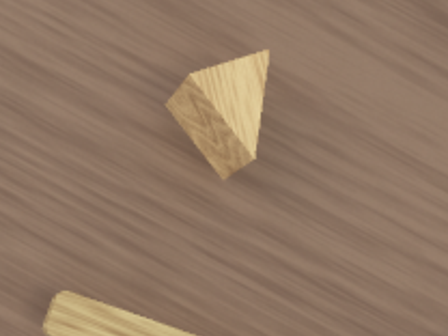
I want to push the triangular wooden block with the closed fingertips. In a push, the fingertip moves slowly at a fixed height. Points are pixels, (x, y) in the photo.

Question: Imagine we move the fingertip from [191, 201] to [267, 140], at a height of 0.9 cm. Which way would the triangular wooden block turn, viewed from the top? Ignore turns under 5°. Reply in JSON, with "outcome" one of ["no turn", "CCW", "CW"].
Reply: {"outcome": "CCW"}

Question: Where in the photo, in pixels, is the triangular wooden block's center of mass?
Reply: [222, 109]

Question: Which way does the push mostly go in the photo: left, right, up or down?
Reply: right
